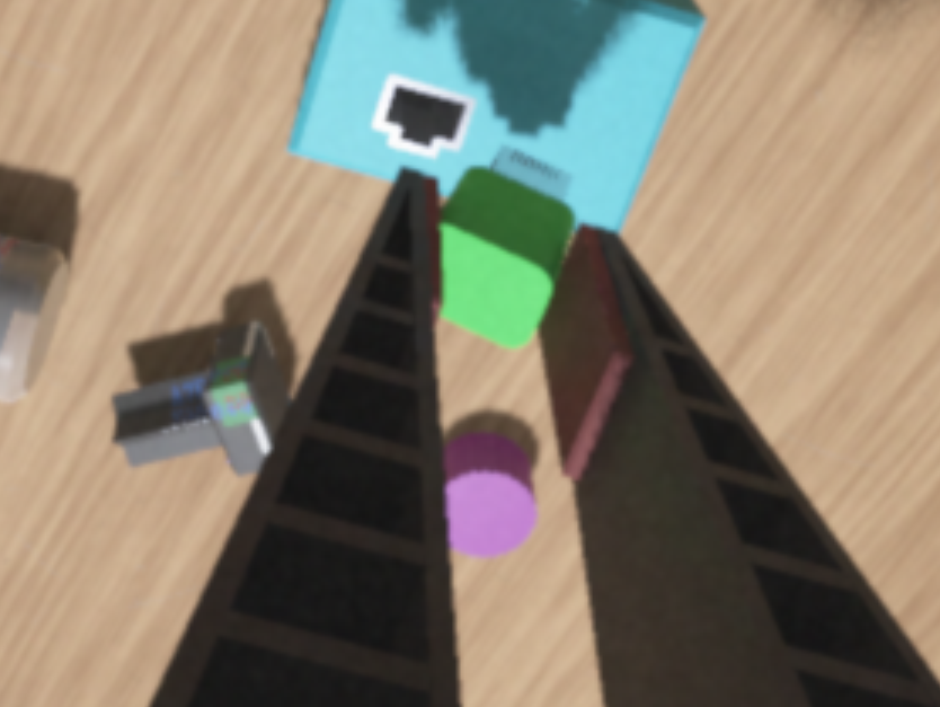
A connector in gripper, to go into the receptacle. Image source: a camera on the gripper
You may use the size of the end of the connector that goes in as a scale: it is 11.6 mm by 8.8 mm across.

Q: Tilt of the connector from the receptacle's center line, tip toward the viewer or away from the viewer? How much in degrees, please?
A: 5° away

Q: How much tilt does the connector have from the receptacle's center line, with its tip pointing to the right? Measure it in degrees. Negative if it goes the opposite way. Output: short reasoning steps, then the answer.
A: Tip at (531, 176)
30 mm back along its center line: (486, 268)
If it were straight, that would be at (550, 285)
The difference has a component of 62.4 px to the left
At about 7.74 px/mm, that's 62.4 / 7.74 = 8.1 mm
Its tail end leans asin(8.1 / 30) = 16° that way, so its tip points to the right
Answer: +16

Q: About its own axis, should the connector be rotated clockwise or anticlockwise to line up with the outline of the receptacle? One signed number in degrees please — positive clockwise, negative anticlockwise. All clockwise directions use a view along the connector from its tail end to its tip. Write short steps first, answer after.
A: Across its tip, its midline runs from (496, 161) to (566, 192)
Matched to the receptacle, that would run from (495, 162) to (566, 191)
So it's rolled about 2° clockwise
Answer: -2

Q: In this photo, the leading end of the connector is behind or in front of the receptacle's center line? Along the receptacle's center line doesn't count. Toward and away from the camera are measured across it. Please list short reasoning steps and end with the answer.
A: Tip at (531, 176), receptacle at (424, 113)
Gap along the axis ≈ 11.9 mm
Pushed straight in, it lands at (524, 142)
Its miss has a component of 38.0 px away from the viewer
Scale that way ≈ 5.65 px/mm
Offset = 38.0 / 5.65 = 6.7 mm
Answer: Behind
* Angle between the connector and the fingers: 17°
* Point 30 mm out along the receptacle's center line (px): (424, 204)
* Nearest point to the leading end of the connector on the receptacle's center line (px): (424, 145)
